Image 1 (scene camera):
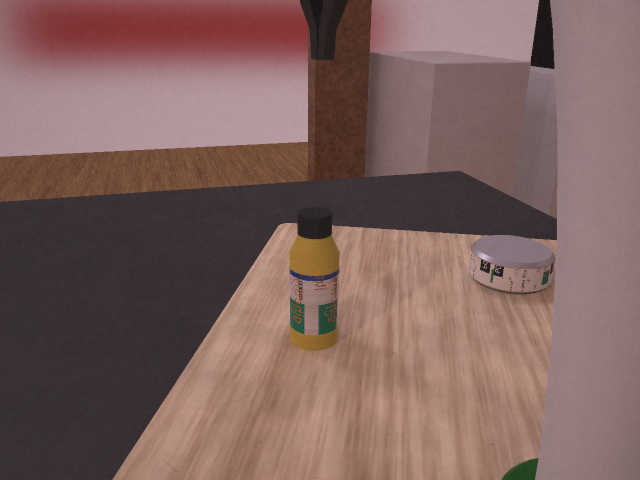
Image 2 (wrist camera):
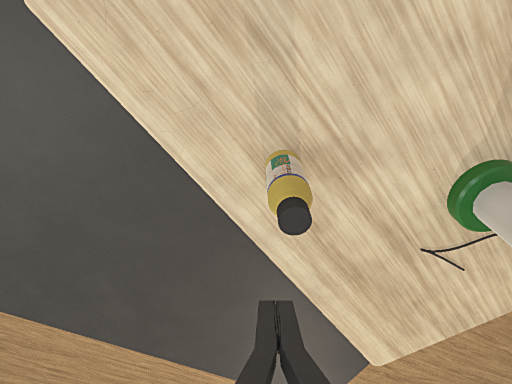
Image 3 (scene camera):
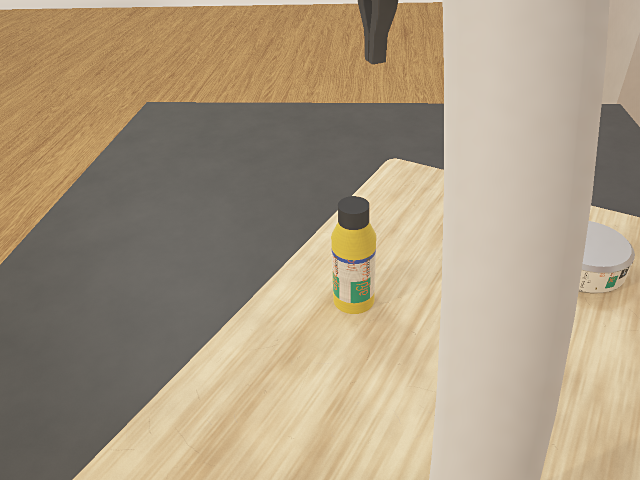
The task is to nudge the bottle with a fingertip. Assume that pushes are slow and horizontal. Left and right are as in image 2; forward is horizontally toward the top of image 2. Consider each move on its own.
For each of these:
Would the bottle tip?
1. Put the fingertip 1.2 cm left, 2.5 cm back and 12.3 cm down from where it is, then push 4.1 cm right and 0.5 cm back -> Yes.
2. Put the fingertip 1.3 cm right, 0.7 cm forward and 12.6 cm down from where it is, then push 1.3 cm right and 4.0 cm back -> Yes.
